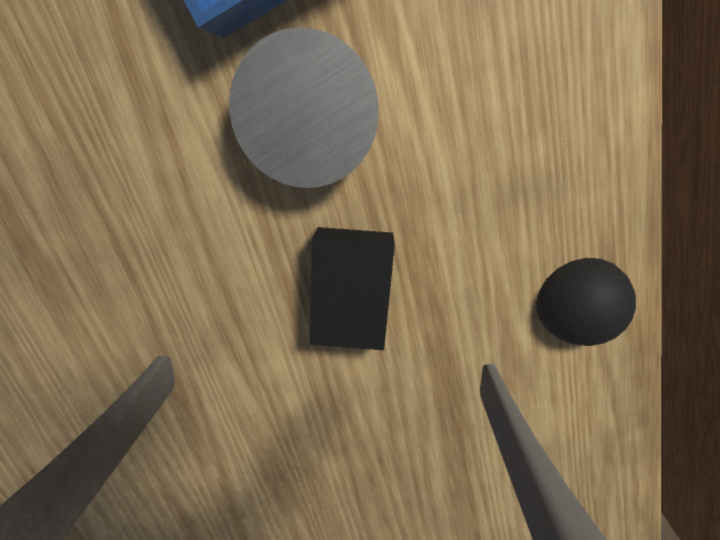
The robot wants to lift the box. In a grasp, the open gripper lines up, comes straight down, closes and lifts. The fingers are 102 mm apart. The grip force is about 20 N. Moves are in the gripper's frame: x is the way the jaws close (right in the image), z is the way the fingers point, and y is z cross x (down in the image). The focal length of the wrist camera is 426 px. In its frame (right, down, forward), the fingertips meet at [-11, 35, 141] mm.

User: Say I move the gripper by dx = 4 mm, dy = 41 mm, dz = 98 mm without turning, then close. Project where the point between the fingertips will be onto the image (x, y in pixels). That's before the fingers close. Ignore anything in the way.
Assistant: [353, 335]

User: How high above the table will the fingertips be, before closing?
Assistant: 10 mm

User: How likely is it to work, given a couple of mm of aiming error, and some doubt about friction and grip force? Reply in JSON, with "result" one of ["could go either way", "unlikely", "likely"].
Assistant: {"result": "likely"}

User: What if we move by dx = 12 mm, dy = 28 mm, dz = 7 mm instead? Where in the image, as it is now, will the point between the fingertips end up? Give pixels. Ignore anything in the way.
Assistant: [360, 429]

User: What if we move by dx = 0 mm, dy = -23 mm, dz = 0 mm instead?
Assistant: [323, 312]
